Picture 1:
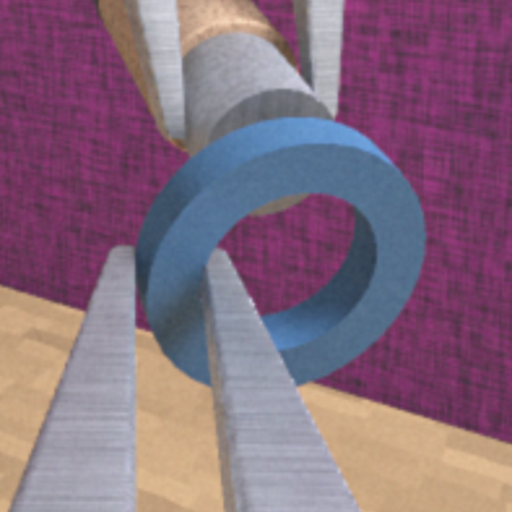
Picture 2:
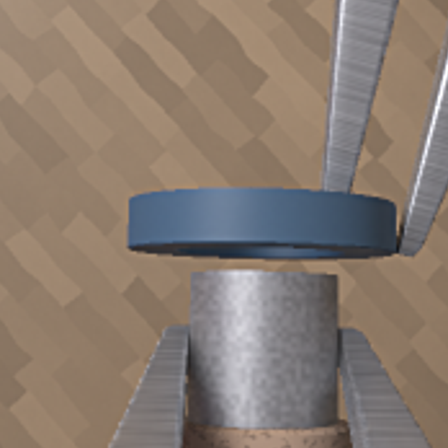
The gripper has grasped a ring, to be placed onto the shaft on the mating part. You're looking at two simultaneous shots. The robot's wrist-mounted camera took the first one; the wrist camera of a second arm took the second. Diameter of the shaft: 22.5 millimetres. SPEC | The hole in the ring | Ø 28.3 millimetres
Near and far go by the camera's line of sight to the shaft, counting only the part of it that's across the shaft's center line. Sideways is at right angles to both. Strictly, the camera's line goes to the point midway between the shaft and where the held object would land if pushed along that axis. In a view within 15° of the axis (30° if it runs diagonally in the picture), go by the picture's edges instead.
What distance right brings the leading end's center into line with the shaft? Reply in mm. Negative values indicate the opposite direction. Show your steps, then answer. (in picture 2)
Leading end at (261, 252), shaft at (264, 274)
Gap along the axis ≈ 4.1 mm
Pushed straight on, it lands at (260, 277)
Its miss has a component of 3.7 px left
Scale that way ≈ 6.27 px/mm
Offset = 3.7 / 6.27 = 0.6 mm
Final answer: +0.6

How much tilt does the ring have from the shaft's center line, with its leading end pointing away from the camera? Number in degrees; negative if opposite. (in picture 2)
0

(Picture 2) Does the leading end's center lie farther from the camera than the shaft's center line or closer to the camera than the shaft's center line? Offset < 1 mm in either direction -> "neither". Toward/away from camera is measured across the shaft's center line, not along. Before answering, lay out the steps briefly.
Picture 2: leading end at (261, 252), shaft at (264, 274)
Picture 1: leading end at (271, 242), shaft at (270, 153)
Let g be the gap along the axis, d the offset away from picture 2's camera, and s the offset to the right in picture 2
s ≈ -0.6 mm
In picture 2 it looks 3.5 mm out along the axis: 1.0 g - 0.04 d = 3.5
In picture 1 it looks 11.3 mm out along the axis: 0.62 g + 0.62 d - 0.48 s = 11.3
Solving: g = 4.0 mm, d = 13.7 mm
Final answer: farther

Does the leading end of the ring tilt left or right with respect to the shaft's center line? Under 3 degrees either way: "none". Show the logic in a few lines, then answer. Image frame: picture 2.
Leading end at (261, 252)
10 mm back along its center line: (262, 192)
If it were straight, that would be at (262, 192)
The difference has a component of 0.0 px right
At about 5.89 px/mm, that's 0.0 / 5.89 = 0.0 mm
Its rear end leans asin(0.0 / 10) = 0° that way
Final answer: none
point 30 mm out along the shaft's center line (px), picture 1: (353, 273)
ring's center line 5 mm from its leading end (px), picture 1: (283, 262)
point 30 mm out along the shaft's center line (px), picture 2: (267, 82)
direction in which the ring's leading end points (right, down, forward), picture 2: [-0.02, 0.97, -0.25]
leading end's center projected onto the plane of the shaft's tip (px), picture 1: (262, 227)
